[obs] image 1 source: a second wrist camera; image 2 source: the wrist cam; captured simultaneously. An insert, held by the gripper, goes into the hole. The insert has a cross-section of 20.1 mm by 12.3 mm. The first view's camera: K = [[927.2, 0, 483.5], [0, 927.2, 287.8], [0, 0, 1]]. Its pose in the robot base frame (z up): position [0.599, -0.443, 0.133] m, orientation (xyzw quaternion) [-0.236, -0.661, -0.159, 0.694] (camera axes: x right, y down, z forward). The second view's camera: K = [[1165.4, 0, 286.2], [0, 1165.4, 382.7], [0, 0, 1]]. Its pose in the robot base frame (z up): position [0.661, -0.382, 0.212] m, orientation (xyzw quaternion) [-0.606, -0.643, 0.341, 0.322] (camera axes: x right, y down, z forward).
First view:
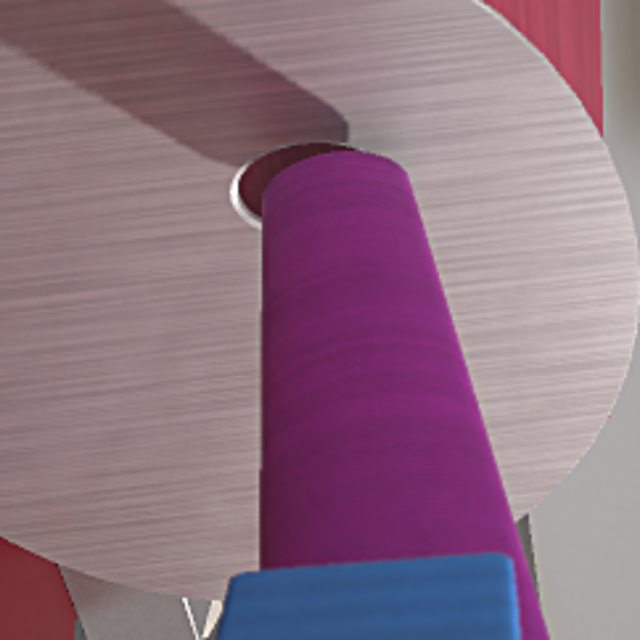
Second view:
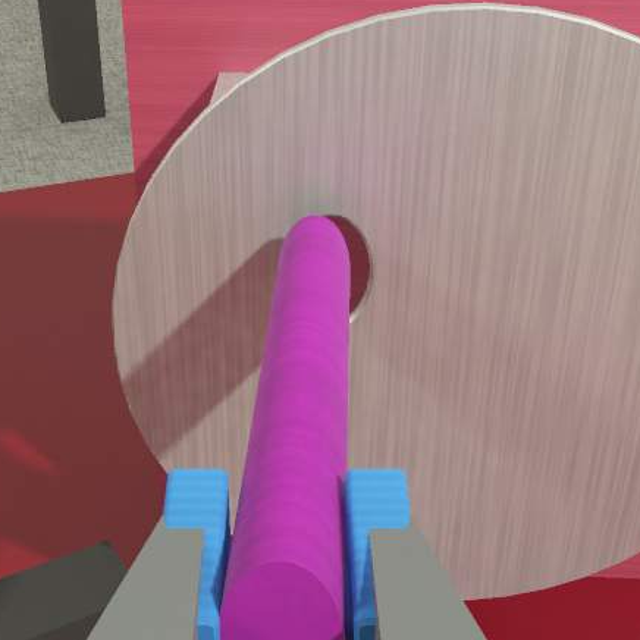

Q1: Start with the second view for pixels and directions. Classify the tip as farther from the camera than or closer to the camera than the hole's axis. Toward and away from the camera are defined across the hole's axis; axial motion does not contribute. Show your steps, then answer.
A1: The second view: tip at (314, 271), hole at (329, 273)
The first view: tip at (337, 194), hole at (312, 191)
Let g be the gap along the axis, d the offset away from the second view's camera, and s the offset to the right in the second view
s ≈ -2.8 mm
In the second view it looks -0.3 mm out along the axis: 0.48 g + 0.88 d + 0.01 s = -0.3
In the first view it looks 3.3 mm across the axis (right is positive): -0.95 d + 0.3 s = 3.3
Solving: g = 7.4 mm, d = -4.4 mm
=> closer
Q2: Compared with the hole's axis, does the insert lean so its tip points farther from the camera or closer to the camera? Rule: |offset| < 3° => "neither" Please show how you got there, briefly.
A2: If it were straight, the insert would be seen about 29° from end-on
It's seen about 22° from end-on
Its tail end leans 29 - 22 = 7° closer to the camera, so its tip points farther from the camera
=> farther
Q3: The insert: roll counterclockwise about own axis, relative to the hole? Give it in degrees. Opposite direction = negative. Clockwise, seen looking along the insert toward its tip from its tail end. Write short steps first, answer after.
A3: Across its tip, its midline runs from (278, 270) to (349, 272)
Matched to the hole, that would run from (278, 270) to (349, 272)
So it's rolled about 0°
=> 0
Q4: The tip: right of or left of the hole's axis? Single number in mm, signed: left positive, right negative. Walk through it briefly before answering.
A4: Tip at (314, 271), hole at (329, 273)
Gap along the axis ≈ 7.3 mm
Pushed straight in, it lands at (315, 251)
Its miss has a component of 15.6 px left
Scale that way ≈ 5.65 px/mm
Offset = 15.6 / 5.65 = 2.8 mm
=> 2.8
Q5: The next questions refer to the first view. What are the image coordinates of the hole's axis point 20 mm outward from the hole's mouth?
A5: (300, 262)
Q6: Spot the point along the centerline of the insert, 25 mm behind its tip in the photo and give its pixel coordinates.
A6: (351, 290)
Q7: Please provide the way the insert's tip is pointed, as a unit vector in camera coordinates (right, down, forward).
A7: [-0.20, -0.52, 0.83]
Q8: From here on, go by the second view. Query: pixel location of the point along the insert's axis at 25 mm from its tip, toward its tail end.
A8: (308, 331)
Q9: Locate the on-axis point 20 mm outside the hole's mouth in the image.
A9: (326, 332)
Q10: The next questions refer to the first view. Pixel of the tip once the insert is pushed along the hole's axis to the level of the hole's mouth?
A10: (340, 171)
